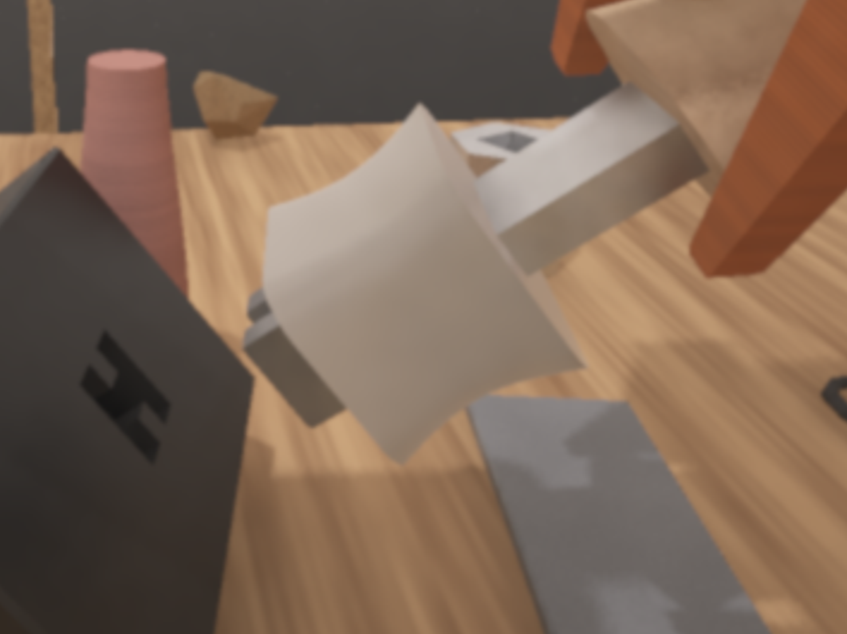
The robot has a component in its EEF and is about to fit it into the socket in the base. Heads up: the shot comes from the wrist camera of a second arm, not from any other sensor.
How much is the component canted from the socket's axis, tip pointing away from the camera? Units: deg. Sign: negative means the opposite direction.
-2
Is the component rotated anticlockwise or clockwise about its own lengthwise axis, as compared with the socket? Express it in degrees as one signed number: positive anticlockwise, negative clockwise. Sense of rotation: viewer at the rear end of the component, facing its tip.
1
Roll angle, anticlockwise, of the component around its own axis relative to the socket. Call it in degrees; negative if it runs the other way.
1
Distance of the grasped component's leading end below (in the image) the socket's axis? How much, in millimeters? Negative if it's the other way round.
6.4
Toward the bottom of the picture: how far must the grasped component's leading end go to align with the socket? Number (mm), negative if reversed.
-6.4
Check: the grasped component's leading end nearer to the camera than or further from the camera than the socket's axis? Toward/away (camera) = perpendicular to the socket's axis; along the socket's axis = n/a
Further
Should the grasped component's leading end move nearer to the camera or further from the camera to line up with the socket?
Nearer
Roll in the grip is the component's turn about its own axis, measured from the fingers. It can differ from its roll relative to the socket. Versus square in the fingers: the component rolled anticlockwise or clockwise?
Clockwise
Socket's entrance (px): [128, 395]
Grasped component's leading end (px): [276, 362]
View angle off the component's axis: 72°
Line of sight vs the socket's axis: 61°
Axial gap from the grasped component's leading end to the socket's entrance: 19.8 mm
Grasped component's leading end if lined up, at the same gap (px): [243, 323]
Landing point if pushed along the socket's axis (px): [160, 430]
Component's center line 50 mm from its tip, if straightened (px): [656, 137]
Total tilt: 2°
